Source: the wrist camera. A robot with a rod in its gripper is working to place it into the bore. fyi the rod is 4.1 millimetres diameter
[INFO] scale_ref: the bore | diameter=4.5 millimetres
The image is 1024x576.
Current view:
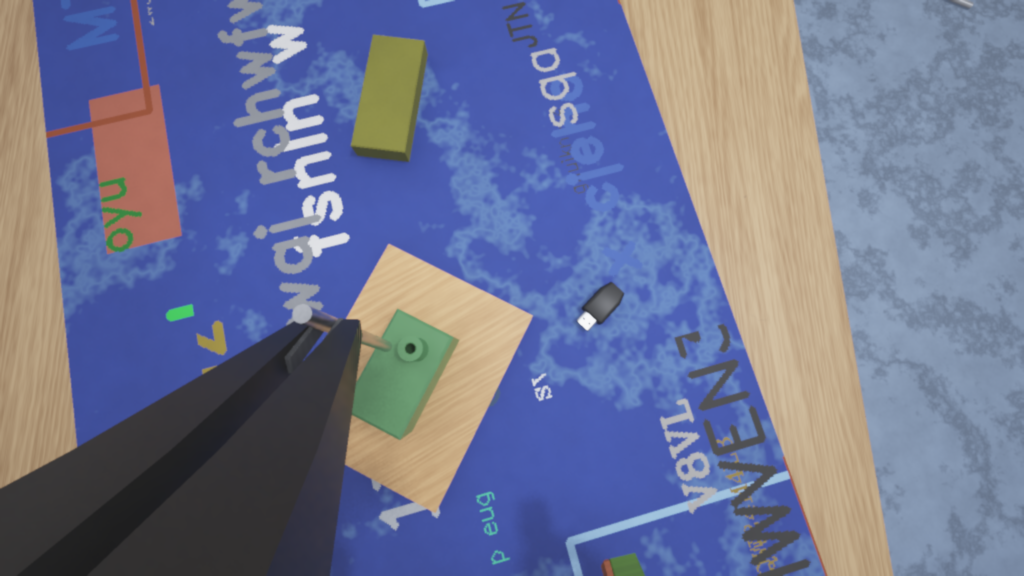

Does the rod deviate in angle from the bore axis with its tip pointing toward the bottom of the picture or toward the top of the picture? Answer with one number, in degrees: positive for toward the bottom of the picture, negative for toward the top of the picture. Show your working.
Tip at [386, 346]
50 mm back along its center line: [334, 326]
If it were straight, that would be at [332, 338]
The difference has a component of 12.1 px toward the top of the picture
At about 3.99 px/mm, that's 12.1 / 3.99 = 3.0 mm
Its back end leans asin(3.0 / 50) = 3° that way, so its tip points toward the bottom of the picture
Answer: 3
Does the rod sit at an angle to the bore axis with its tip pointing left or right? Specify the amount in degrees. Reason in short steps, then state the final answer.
Tip at [386, 346]
50 mm back along its center line: [334, 326]
If it were straight, that would be at [332, 338]
The difference has a component of 0.3 px right
At about 3.99 px/mm, that's 0.3 / 3.99 = 0.1 mm
Its back end leans asin(0.1 / 50) = 0° that way
Answer: 0°
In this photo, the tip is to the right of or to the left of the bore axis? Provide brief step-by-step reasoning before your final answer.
Tip at [386, 346], bore at [410, 348]
Gap along the axis ≈ 21.3 mm
Pushed straight in, it lands at [400, 348]
Its miss has a component of 9.7 px left
Scale that way ≈ 2.43 px/mm
Offset = 9.7 / 2.43 = 4.0 mm
Answer: Left
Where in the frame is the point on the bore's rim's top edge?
[410, 343]
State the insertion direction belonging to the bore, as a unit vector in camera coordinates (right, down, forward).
[-0.01, 0.17, 0.98]
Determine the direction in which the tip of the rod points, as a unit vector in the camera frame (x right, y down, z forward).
[-0.02, 0.23, 0.97]
